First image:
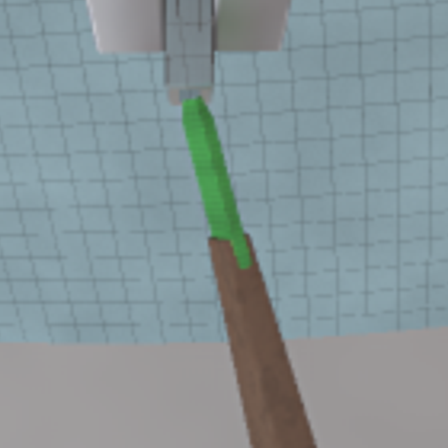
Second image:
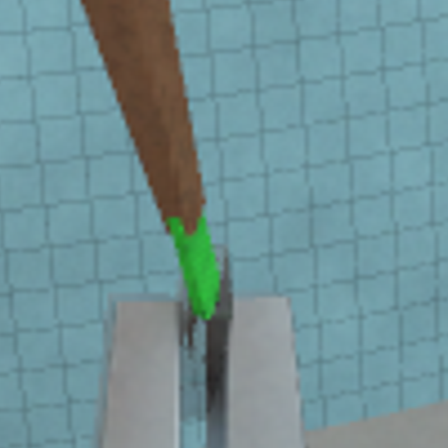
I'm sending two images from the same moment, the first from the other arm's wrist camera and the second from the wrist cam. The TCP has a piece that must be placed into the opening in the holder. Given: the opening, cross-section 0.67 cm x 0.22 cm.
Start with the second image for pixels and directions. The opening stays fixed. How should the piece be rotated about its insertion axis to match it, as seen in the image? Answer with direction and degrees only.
counterclockwise 18 degrees
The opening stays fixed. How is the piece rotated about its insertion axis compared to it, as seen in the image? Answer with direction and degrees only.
clockwise 18 degrees
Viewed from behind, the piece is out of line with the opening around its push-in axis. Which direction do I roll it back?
Counterclockwise
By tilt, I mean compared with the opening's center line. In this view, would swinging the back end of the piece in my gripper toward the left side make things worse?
Yes
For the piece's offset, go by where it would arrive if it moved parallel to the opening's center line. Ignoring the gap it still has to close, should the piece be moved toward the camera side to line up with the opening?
No
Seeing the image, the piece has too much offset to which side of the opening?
The right
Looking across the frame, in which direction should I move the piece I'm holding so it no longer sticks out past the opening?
To the left.
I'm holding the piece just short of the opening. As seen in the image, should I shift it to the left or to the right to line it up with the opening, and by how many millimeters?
To the left, 0.8 mm
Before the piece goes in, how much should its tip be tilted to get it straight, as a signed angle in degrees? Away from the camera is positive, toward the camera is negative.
+9°
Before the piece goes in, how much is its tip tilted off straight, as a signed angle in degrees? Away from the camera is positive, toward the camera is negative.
-9°
